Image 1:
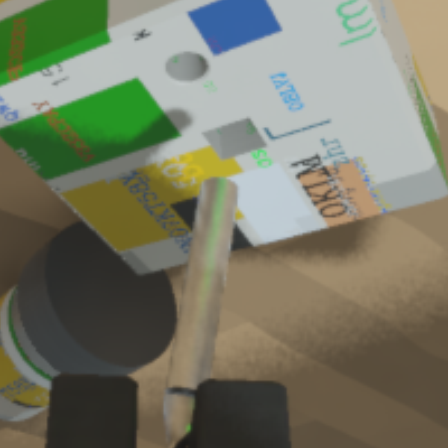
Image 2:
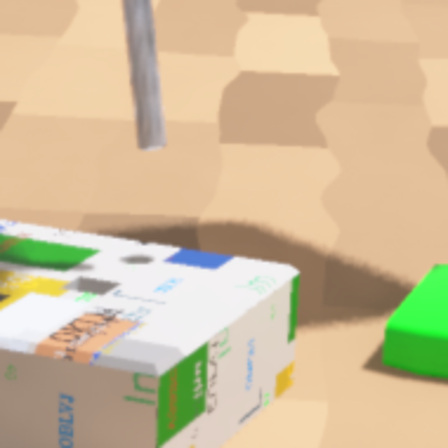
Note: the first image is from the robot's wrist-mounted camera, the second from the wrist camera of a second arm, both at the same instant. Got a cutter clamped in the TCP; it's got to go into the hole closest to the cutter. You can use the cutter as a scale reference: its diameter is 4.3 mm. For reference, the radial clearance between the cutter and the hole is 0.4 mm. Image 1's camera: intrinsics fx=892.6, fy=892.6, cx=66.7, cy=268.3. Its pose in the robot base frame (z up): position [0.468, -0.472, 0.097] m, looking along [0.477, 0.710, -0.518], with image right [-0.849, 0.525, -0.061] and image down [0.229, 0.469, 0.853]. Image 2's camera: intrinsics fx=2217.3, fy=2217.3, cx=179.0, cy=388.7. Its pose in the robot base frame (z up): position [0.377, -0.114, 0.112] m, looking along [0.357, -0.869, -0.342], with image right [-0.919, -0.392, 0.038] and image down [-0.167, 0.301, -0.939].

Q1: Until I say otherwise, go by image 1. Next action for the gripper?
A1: Tilt the cutter's rear end 9 deg right and 2 deg closer to the camera, pivoting on its leading end. Move the cutter 3.6 mm left and 0.8 mm closer to the camera. Then guide it straight in.
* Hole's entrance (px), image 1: (186, 69)
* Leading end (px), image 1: (220, 185)
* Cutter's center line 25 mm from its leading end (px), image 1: (186, 391)
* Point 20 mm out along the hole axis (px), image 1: (188, 201)
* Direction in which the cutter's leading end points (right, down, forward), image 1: [0.21, -0.87, 0.45]
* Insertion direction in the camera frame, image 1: [0.06, -0.85, 0.52]
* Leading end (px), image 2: (152, 148)
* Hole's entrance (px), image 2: (135, 258)
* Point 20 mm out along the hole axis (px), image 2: (139, 124)
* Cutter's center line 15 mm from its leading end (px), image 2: (140, 42)
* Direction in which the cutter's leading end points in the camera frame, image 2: [0.10, 0.96, 0.26]
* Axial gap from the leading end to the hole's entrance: 17.3 mm
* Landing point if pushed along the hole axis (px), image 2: (148, 265)
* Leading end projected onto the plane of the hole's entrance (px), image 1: (216, 71)
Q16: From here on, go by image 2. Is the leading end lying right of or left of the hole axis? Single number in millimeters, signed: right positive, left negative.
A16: +1.9
